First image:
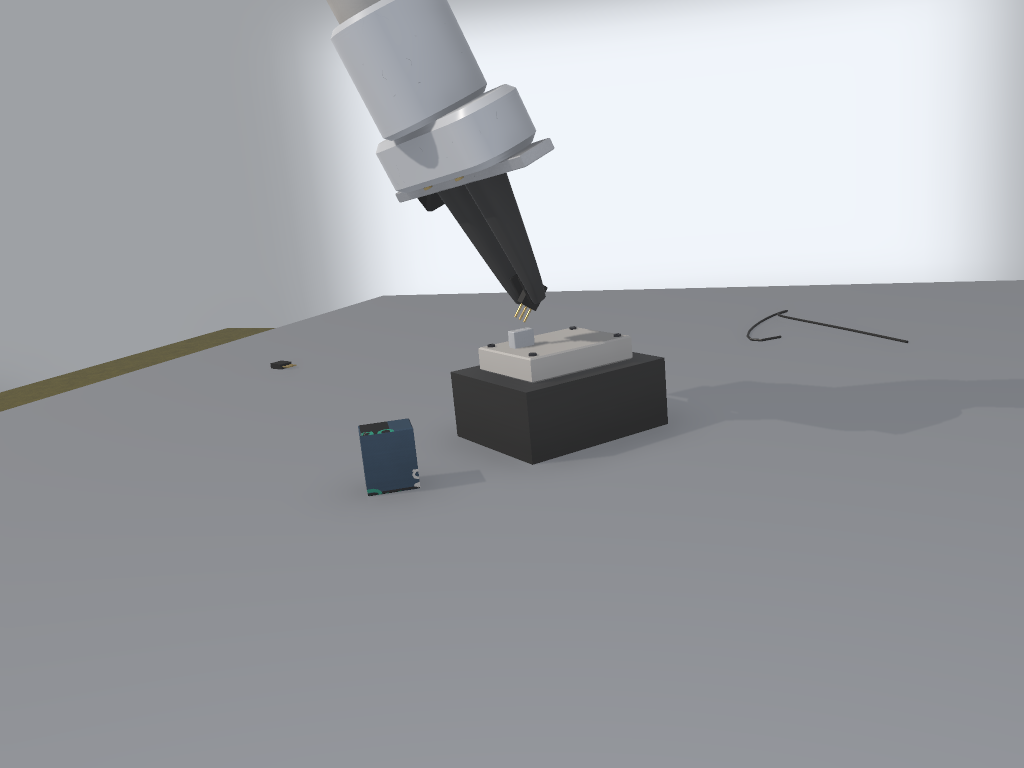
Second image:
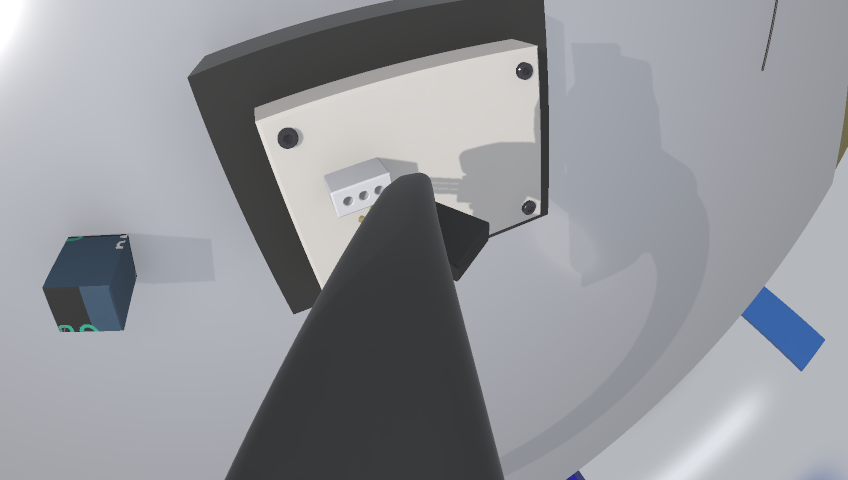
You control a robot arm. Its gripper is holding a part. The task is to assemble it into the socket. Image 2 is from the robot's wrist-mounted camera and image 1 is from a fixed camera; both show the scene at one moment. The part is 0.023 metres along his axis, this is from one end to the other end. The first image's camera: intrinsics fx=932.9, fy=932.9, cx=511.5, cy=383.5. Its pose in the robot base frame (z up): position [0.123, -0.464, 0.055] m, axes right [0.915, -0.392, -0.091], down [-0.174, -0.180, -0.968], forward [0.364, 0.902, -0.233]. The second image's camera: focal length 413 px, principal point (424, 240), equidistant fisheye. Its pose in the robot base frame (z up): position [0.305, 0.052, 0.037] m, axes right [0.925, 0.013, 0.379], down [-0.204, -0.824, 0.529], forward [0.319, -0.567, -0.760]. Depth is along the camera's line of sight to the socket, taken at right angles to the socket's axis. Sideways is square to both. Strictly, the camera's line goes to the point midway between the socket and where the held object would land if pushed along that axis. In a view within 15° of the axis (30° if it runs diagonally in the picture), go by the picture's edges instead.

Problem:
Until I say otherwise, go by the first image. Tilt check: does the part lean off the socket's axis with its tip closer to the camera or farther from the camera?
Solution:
Closer

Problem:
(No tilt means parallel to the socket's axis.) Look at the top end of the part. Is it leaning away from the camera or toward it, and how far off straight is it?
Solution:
Away from the camera, 12 degrees

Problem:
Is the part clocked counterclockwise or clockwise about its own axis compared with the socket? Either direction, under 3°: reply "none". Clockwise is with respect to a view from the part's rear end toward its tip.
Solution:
none

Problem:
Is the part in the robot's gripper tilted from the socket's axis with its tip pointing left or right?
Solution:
Left

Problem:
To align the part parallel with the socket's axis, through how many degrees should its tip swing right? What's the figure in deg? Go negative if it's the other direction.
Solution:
+32

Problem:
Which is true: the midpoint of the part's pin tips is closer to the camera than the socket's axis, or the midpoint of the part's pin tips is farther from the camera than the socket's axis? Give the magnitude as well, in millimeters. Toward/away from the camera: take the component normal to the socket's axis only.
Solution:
0.1 mm farther
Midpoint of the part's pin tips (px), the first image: (519, 319)
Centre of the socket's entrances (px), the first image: (520, 329)
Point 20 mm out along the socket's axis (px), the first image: (517, 294)
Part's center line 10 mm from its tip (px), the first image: (527, 303)
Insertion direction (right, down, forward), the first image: [0.09, 0.97, 0.23]
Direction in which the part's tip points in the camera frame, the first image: [-0.46, 0.89, 0.03]
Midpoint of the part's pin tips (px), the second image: (371, 208)
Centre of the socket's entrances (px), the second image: (364, 196)
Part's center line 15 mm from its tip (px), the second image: (434, 234)
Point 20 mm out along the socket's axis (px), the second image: (394, 247)
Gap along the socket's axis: 5.7 mm
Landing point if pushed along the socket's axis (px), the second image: (364, 195)
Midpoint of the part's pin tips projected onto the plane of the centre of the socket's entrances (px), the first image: (520, 329)
